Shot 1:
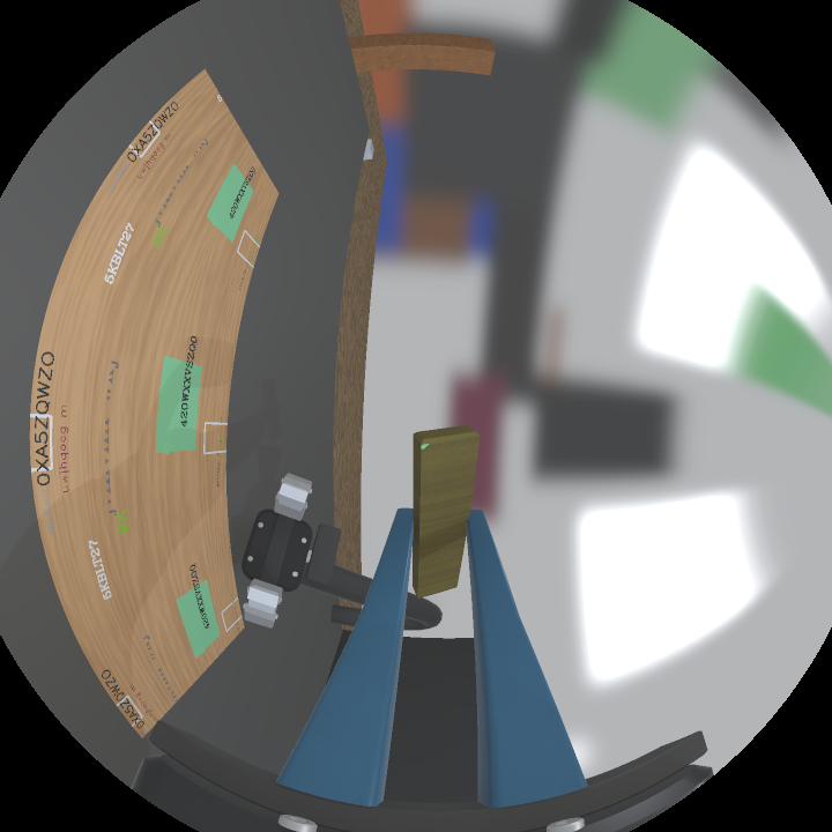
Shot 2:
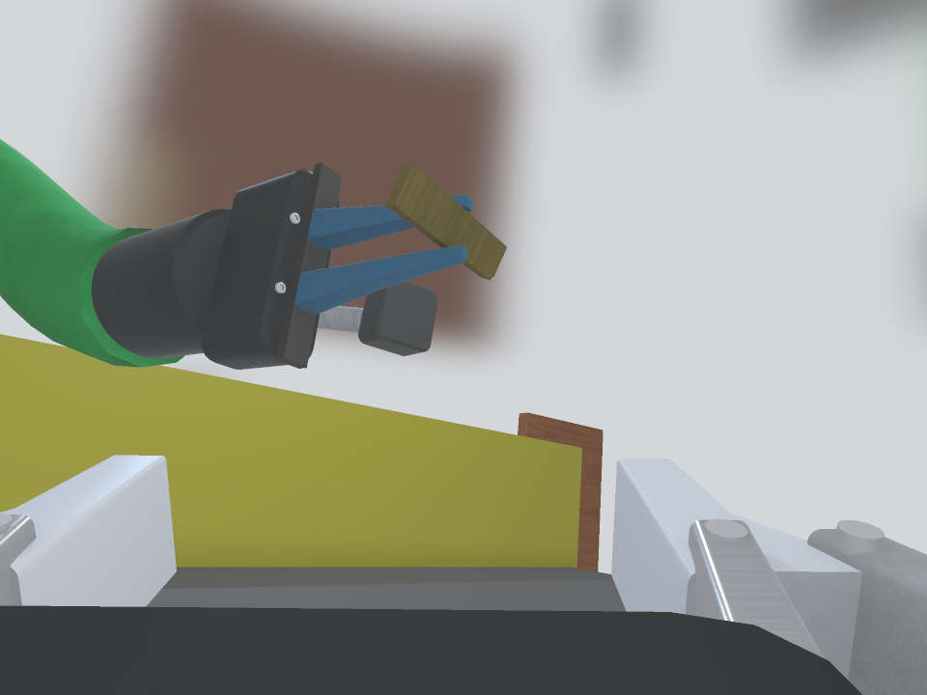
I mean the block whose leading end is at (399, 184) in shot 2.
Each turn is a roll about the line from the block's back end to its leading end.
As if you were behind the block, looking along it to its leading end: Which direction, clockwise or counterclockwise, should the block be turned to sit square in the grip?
clockwise
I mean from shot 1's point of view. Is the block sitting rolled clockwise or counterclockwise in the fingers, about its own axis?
counterclockwise
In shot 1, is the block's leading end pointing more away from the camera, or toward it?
away
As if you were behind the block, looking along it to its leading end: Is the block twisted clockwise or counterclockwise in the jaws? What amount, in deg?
22 deg counterclockwise
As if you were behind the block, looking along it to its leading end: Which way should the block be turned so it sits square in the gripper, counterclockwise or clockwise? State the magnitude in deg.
22 deg clockwise
